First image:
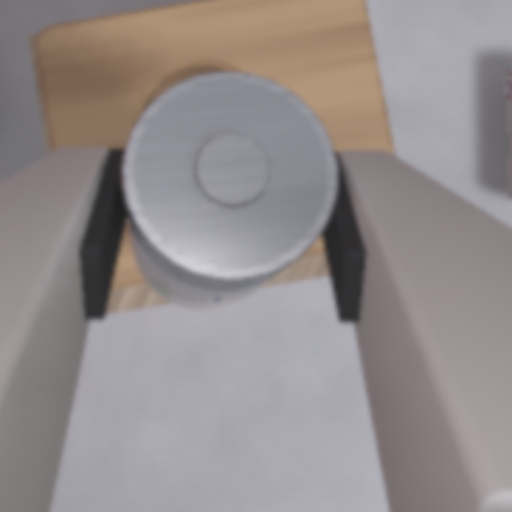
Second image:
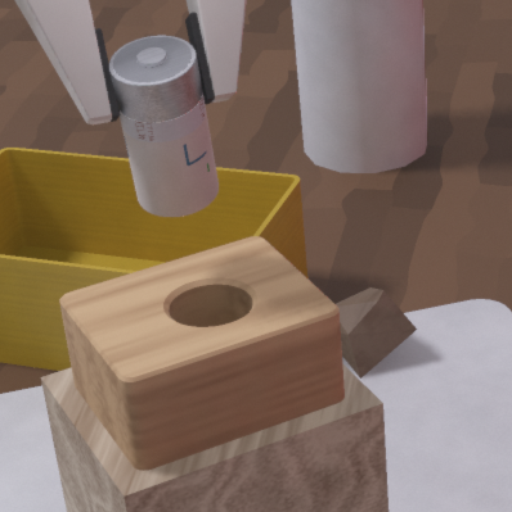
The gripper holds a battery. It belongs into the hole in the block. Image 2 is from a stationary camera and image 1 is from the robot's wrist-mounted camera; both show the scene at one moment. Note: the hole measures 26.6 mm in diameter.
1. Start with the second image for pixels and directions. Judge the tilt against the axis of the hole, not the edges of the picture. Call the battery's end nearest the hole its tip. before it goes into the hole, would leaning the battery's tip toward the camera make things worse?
no

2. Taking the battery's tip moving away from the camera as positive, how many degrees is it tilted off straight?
11°

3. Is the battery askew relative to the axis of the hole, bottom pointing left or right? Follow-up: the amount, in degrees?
3° right

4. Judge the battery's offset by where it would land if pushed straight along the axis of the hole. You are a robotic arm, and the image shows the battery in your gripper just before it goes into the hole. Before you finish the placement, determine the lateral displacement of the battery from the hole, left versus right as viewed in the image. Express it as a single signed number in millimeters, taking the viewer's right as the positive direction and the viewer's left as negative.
-5.8 mm

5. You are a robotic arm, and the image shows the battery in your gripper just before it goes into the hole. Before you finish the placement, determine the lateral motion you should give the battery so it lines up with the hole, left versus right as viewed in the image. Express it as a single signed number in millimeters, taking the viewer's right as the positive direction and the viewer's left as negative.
+5.8 mm

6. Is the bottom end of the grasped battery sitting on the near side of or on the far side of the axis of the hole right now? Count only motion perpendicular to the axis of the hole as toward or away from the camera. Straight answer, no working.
far side

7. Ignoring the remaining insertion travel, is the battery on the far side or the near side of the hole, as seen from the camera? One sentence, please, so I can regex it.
It is on the far side.
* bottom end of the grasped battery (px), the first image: [204, 238]
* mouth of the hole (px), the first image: [201, 124]
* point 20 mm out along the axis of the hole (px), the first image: [198, 111]
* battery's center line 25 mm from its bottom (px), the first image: [215, 211]
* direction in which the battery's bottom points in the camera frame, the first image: [-0.09, 0.24, 0.97]
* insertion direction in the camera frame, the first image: [0.00, 0.07, 1.00]
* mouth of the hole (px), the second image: [210, 301]
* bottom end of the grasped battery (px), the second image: [178, 191]
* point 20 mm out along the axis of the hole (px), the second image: [203, 246]
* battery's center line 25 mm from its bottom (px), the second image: [165, 127]
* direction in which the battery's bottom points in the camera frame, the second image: [0.09, 0.71, 0.69]
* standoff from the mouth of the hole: 27.6 mm
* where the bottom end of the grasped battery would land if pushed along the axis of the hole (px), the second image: [187, 267]
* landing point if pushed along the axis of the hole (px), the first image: [207, 236]

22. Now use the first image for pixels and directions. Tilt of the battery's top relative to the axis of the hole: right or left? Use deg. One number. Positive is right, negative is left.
5

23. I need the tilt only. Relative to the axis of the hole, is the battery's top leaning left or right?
right
